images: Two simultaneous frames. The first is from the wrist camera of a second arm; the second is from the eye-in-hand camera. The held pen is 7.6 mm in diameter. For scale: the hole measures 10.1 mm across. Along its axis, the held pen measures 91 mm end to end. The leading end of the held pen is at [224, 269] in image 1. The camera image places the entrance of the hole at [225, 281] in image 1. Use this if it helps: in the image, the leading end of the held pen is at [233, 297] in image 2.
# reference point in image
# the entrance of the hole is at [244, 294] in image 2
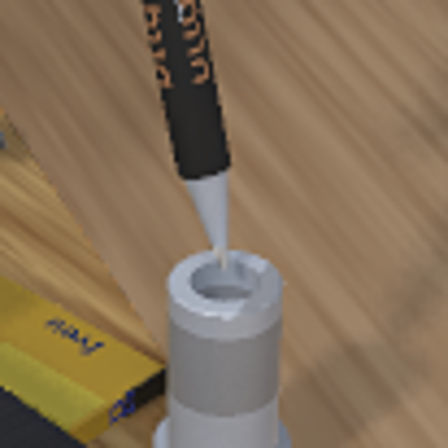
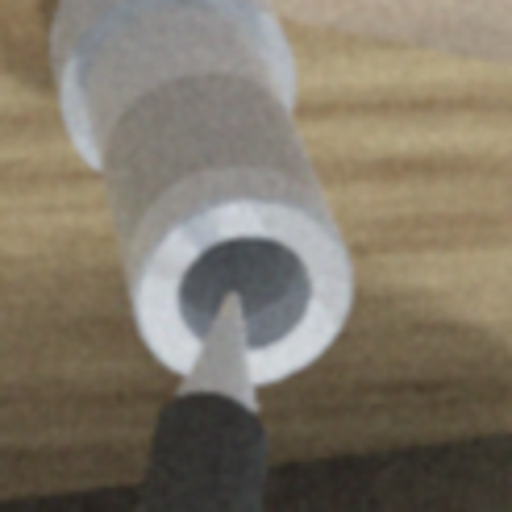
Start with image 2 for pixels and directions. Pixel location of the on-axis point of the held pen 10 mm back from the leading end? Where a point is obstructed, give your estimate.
[218, 389]
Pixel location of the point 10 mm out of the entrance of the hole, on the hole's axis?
[273, 383]
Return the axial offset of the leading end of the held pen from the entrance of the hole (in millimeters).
1.1
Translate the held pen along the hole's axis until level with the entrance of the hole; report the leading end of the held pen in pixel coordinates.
[230, 287]
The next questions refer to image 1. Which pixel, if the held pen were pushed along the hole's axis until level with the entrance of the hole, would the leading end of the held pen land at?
[224, 276]
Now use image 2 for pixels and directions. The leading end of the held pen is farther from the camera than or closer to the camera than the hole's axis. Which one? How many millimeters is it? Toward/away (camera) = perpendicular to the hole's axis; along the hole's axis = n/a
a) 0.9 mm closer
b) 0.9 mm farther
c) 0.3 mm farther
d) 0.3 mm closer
a
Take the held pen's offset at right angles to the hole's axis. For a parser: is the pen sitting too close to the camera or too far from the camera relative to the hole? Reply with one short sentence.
It is too close to the camera.
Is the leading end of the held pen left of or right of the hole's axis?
Left
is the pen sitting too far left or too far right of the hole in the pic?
too far left
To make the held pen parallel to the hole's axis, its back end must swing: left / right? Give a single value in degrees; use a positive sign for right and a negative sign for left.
16
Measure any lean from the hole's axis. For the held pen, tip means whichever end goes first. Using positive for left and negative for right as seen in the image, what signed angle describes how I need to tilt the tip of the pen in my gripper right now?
16°
